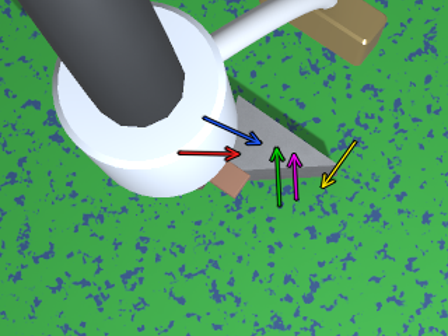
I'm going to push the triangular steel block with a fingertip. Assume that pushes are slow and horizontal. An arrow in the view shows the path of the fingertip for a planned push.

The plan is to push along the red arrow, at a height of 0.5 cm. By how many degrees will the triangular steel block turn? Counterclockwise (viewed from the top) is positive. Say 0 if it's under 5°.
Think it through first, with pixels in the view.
The push goes from (179, 152) to (237, 154).
In the view, it goes mostly right.
The center of mass is at (265, 150). Projected to the push's height, it's at (266, 154).
The push's line passes through the center of mass.
Pushing right, through the center of mass, slides it with almost no turn.
Answer: 0
